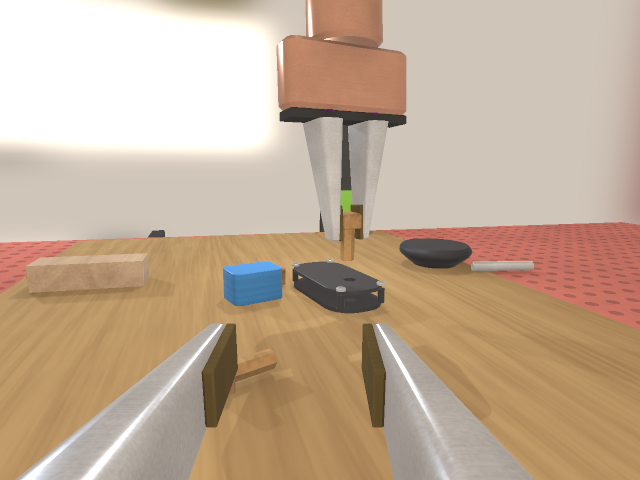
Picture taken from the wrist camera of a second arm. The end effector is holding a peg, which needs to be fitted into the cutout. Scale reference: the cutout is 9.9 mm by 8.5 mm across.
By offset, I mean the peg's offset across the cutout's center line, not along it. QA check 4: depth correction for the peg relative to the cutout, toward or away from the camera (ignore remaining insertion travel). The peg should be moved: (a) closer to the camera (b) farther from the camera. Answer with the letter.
b
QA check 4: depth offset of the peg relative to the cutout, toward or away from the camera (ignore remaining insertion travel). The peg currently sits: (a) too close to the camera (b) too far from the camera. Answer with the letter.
a
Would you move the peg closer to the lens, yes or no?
No
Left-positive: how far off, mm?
2.2 mm
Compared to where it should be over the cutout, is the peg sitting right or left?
left
